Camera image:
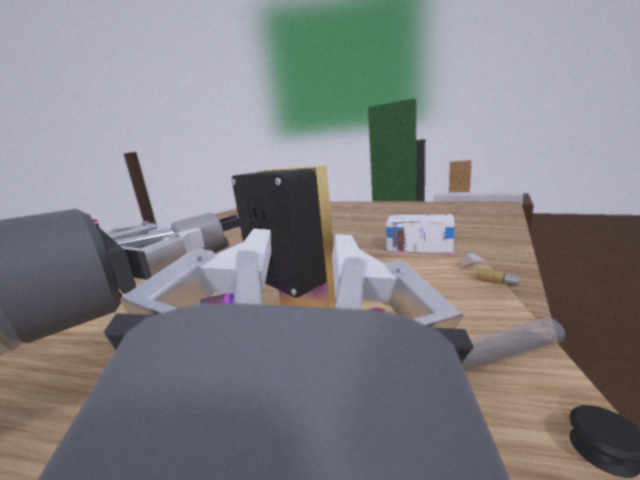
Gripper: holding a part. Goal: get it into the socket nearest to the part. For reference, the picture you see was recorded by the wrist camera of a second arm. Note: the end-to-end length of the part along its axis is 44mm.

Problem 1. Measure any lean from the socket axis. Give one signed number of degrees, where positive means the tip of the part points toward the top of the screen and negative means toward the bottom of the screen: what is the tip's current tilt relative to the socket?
3

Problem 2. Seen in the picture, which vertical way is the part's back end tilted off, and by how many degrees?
Down, 3°

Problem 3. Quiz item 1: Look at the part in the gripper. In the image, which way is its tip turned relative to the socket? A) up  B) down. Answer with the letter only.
A

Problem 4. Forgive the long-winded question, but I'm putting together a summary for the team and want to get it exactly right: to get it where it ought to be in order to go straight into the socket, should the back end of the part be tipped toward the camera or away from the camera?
Toward
